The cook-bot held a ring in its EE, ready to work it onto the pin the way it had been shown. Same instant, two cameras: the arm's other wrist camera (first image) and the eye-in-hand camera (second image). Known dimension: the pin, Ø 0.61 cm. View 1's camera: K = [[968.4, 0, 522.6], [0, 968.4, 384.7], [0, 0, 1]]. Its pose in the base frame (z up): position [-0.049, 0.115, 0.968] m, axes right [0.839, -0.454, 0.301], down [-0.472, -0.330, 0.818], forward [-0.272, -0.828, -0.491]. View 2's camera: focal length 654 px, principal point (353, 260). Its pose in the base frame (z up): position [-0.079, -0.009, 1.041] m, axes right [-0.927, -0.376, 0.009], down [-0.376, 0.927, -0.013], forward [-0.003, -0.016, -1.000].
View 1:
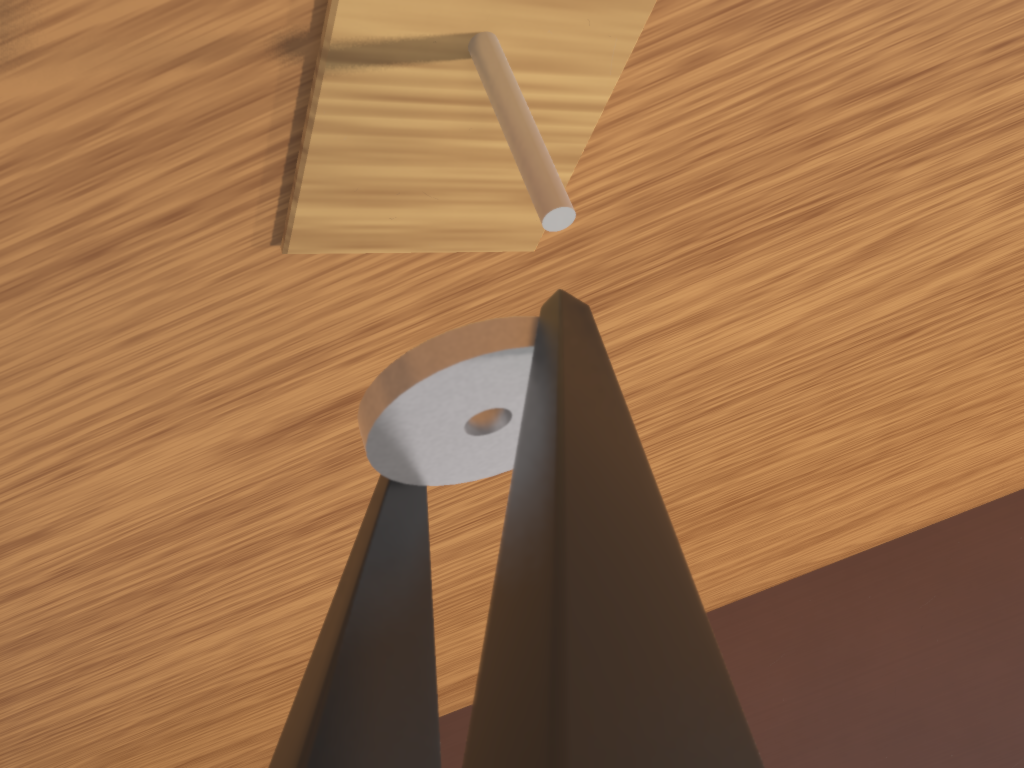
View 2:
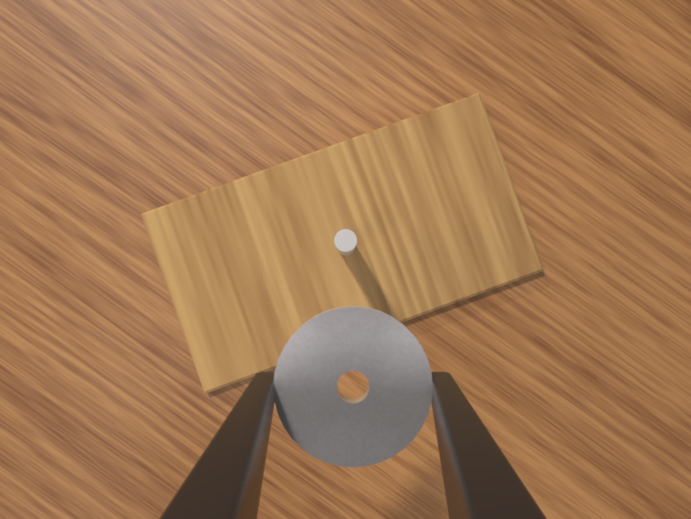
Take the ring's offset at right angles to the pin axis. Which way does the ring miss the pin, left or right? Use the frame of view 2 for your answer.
right
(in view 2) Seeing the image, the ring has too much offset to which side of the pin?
The right
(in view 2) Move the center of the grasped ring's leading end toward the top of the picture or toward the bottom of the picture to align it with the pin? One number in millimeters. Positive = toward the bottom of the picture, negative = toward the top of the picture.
-31.4
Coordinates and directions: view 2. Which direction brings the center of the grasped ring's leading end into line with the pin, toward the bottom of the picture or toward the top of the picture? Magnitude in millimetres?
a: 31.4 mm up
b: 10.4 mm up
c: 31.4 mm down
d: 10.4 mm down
a
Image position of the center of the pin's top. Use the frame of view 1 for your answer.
(559, 219)
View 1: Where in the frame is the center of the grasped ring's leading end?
(477, 391)
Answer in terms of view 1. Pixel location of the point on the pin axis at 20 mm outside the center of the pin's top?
(598, 309)
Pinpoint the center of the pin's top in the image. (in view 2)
(345, 240)
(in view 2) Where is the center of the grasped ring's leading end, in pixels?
(353, 382)
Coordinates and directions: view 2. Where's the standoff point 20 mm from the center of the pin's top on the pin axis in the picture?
(345, 236)
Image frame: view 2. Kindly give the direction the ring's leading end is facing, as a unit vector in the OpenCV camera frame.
[0.00, 0.02, 1.00]
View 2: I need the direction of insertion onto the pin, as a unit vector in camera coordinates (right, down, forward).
[-0.01, 0.01, 1.00]
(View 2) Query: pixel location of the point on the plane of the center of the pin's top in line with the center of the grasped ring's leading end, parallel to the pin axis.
(351, 357)
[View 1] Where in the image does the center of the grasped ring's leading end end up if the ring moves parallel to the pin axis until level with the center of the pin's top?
(404, 176)
